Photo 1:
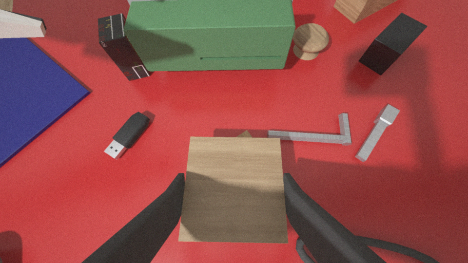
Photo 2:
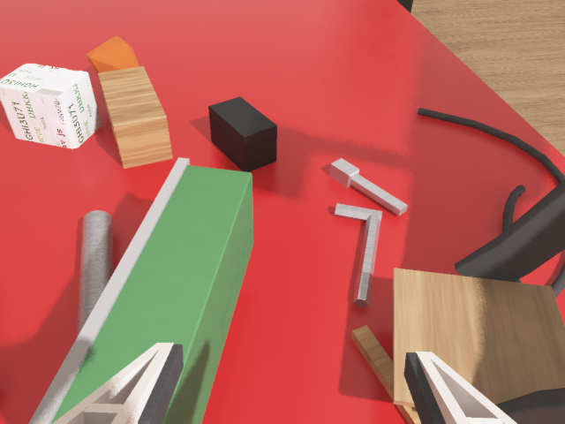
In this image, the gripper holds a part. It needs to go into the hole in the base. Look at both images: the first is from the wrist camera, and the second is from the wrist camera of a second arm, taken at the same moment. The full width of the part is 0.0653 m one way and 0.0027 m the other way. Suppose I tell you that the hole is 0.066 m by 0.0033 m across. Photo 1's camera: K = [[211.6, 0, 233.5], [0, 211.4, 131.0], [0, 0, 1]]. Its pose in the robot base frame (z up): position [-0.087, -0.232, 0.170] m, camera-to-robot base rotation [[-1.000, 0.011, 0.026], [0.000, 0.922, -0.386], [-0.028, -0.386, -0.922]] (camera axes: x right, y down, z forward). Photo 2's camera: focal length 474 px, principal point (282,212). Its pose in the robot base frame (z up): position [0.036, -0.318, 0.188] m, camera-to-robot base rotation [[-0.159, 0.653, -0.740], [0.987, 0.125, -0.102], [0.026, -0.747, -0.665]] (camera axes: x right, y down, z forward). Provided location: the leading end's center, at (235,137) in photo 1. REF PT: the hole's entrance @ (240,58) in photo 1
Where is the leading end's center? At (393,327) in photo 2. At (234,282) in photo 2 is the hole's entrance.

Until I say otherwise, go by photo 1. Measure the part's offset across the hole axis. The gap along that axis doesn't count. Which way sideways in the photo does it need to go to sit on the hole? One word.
right
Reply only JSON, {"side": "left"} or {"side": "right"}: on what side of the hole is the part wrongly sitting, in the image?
{"side": "left"}
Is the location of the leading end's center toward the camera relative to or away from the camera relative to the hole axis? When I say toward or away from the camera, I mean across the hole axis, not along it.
away
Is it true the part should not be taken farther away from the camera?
Yes
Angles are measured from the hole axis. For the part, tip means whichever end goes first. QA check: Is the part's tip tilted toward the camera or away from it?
The tip is tilted 2° away from the camera.
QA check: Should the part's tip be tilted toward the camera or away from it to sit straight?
The tip should be tilted 2° toward the camera.
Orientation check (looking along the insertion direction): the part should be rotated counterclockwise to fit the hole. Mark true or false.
True
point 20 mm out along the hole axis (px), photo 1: (240,78)
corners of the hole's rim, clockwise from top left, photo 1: (200,57), (281,55), (280,58), (200,60)
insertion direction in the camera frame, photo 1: [0.00, -0.92, 0.39]
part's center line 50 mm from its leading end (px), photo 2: (522,344)
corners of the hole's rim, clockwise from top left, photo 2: (251,226), (251,231), (214,353), (213,348)
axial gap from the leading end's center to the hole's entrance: 67 mm
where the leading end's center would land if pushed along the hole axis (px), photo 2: (233,303)
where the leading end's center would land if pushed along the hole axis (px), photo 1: (234,64)
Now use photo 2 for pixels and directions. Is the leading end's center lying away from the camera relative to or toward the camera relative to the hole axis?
away
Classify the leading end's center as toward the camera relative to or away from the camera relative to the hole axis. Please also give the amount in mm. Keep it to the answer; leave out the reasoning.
away, 4 mm
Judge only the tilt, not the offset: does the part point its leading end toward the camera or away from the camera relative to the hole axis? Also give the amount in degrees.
away, 3°
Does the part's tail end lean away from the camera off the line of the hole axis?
no
